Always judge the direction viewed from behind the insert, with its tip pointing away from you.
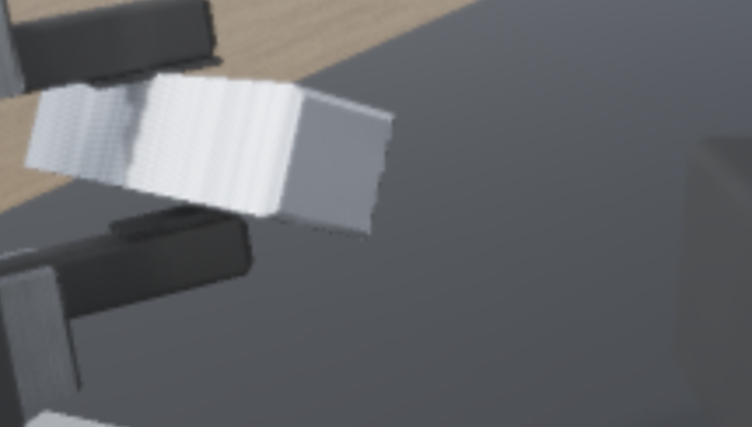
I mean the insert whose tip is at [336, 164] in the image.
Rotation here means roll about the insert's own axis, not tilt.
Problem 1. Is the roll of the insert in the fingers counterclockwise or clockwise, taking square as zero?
counterclockwise
